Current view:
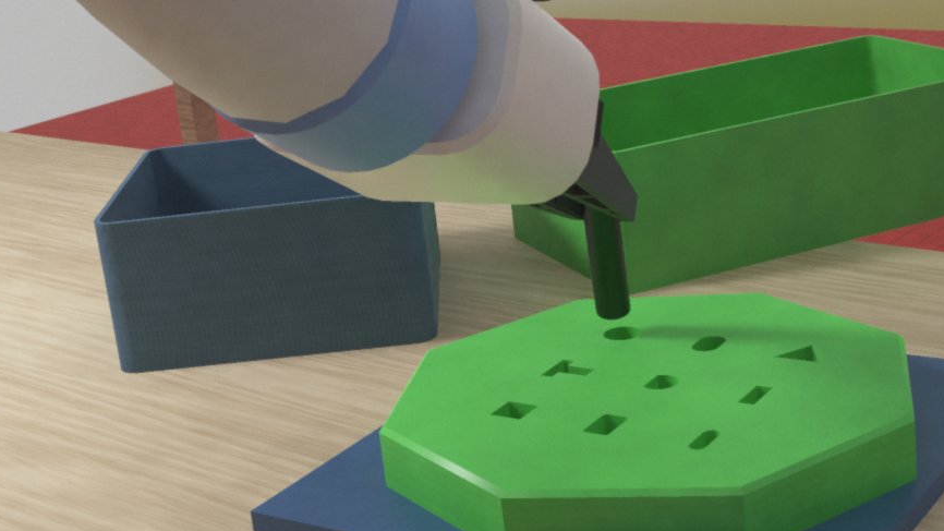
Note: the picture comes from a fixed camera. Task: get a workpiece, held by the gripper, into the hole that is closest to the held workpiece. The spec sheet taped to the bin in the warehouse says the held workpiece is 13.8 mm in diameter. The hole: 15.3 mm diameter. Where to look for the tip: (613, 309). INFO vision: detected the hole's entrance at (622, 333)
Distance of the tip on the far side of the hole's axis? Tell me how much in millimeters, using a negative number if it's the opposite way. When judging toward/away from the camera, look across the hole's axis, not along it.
+0.6
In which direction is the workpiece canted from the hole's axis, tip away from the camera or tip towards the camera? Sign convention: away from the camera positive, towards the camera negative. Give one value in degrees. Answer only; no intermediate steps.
+17
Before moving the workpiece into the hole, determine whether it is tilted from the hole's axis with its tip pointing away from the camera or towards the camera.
Away
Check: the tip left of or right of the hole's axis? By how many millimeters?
Left, 2.7 mm
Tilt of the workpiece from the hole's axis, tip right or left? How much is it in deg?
Right, 2°
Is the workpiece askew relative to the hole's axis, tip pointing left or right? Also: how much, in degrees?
Right, 2°
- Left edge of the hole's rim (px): (603, 335)
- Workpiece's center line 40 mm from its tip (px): (602, 225)
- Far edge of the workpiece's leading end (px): (612, 299)
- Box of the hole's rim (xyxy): [603, 326, 641, 340]
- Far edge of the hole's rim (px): (621, 326)
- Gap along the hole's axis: 10.1 mm
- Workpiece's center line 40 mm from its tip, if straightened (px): (604, 211)
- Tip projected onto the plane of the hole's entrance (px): (615, 333)
